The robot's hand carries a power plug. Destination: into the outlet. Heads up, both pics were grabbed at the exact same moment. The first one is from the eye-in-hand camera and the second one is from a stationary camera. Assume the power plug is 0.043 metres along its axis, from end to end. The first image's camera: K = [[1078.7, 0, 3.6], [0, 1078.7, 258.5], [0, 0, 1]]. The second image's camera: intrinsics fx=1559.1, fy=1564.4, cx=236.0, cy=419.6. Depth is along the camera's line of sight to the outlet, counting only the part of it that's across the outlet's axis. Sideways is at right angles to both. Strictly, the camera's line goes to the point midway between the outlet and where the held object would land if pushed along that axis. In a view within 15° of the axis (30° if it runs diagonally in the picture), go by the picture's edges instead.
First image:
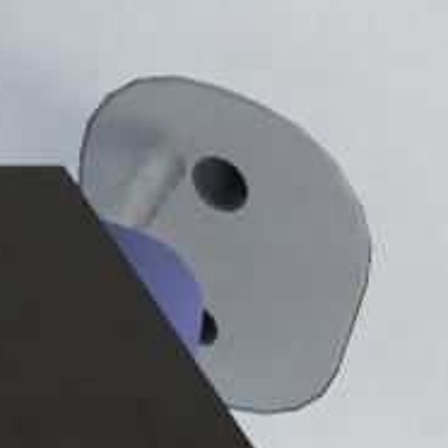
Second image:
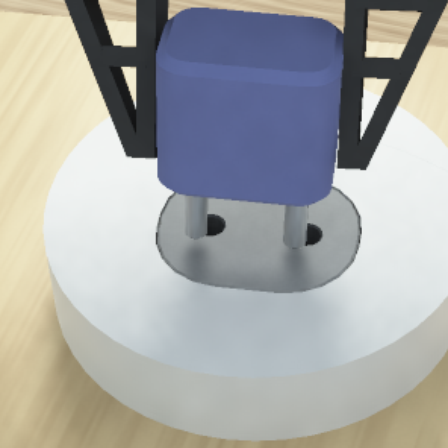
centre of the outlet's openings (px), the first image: [205, 258]
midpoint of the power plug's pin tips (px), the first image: [160, 234]
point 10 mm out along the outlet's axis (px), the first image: [152, 313]
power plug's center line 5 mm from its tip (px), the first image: [139, 265]
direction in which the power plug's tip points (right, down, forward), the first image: [0.50, -0.60, 0.62]
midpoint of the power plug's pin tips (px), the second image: [245, 238]
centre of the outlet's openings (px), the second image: [258, 229]
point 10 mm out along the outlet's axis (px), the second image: [257, 191]
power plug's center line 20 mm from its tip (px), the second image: [248, 151]
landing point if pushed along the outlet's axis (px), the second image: [245, 245]
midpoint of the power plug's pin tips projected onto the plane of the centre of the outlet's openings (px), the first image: [169, 225]

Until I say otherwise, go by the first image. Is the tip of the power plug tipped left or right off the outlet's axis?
left

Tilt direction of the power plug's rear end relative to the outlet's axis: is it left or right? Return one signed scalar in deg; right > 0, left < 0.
+7.8

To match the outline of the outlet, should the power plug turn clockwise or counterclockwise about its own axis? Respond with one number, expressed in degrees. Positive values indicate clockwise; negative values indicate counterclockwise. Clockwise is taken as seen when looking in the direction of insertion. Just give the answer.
+1.9
